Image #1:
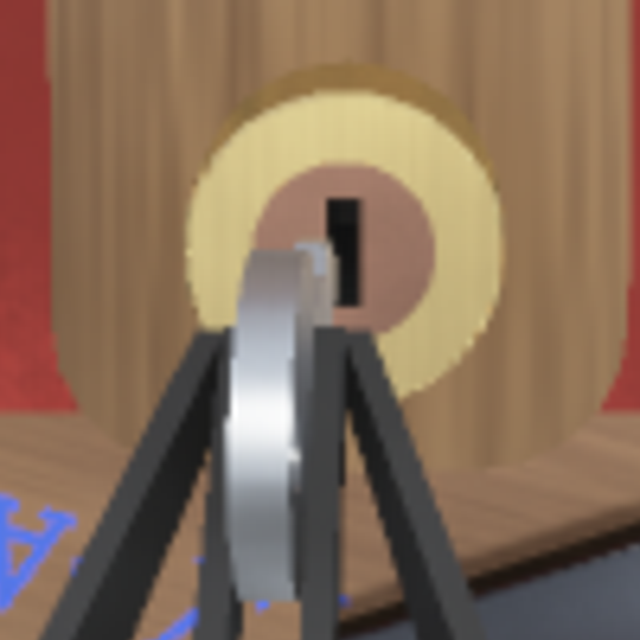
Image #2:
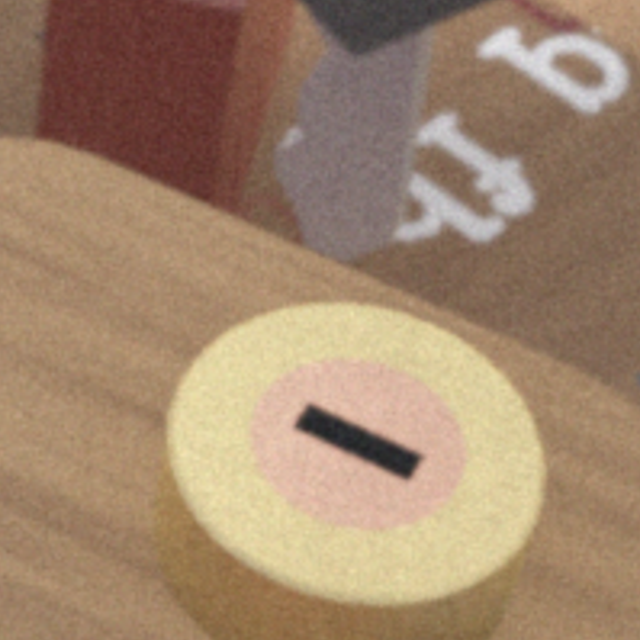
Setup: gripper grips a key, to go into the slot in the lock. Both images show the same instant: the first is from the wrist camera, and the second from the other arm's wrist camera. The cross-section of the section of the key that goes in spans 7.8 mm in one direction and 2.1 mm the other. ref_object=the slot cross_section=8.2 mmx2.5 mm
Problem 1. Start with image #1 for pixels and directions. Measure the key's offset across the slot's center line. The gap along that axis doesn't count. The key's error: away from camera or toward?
Toward the camera.
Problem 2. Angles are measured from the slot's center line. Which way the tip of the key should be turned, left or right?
It should be turned to the left.
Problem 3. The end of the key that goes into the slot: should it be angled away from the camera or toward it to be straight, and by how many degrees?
Toward the camera, 3°
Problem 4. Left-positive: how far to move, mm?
-2 mm
